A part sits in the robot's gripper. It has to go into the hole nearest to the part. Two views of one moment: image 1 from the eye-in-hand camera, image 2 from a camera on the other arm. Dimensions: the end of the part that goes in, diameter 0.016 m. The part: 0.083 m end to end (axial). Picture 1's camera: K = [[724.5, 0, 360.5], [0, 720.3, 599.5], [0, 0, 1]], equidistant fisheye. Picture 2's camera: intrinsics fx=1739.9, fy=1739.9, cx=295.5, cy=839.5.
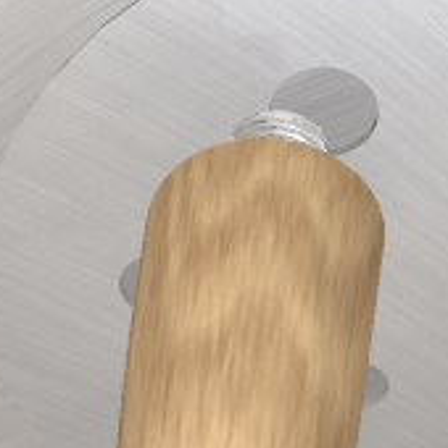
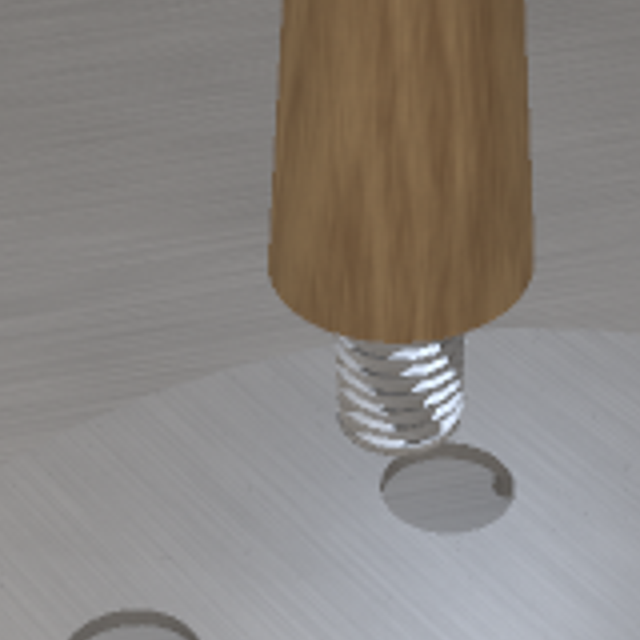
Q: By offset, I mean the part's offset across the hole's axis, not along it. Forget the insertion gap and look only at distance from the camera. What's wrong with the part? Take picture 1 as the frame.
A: Too far from the camera.
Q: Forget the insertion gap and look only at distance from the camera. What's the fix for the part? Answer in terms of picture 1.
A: Move it toward the camera.
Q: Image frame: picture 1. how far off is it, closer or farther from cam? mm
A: farther, 2 mm
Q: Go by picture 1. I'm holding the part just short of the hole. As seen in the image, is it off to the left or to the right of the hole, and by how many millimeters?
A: To the left, 6 mm
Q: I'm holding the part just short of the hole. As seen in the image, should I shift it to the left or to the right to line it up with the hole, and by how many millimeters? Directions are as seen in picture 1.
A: To the right, 6 mm
